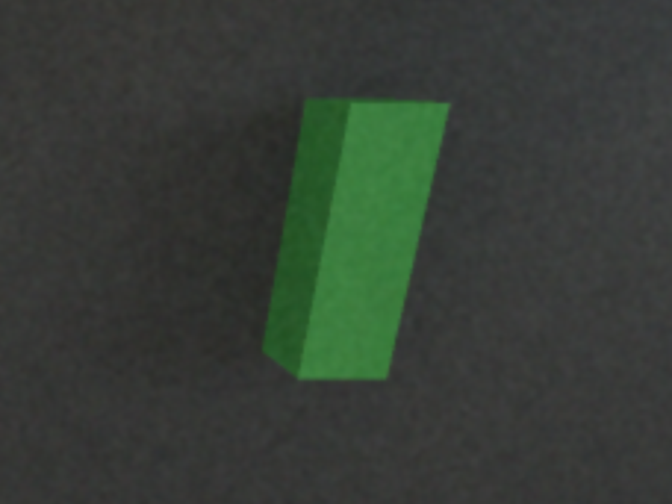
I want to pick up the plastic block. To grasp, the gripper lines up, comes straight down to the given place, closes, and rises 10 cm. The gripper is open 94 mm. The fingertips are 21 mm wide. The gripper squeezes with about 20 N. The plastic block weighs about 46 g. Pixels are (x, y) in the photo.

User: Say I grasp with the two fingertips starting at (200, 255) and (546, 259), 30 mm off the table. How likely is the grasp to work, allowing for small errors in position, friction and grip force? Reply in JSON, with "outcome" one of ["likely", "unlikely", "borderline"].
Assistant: {"outcome": "unlikely"}
